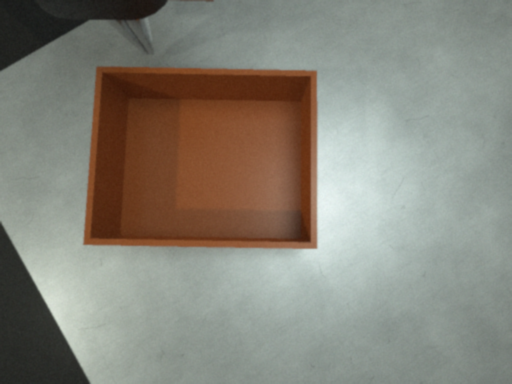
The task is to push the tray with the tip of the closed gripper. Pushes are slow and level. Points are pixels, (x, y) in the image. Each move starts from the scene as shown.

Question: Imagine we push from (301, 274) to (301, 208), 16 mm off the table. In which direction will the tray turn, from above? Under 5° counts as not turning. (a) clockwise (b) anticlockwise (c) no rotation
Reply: b

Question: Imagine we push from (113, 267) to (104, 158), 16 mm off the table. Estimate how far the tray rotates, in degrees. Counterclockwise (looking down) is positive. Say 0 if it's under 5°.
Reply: -31

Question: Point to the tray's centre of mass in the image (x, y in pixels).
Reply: (210, 163)

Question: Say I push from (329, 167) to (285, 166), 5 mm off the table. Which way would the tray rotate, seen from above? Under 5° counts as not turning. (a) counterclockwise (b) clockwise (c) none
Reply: c

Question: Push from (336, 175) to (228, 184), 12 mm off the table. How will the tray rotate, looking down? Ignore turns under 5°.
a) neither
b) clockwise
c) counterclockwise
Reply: b

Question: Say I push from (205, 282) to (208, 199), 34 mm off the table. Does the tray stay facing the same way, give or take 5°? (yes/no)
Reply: yes

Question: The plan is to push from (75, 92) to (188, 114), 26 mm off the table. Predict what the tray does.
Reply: It slides, and turns clockwise by about 20° (seen from above).

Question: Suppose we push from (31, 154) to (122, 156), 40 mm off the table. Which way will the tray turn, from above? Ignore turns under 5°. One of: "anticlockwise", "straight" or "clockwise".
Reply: straight

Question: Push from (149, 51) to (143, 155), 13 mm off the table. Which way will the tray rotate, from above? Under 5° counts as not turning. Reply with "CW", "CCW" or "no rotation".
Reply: CCW

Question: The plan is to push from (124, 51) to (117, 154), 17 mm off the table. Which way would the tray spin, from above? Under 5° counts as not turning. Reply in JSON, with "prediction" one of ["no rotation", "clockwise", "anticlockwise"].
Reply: {"prediction": "anticlockwise"}
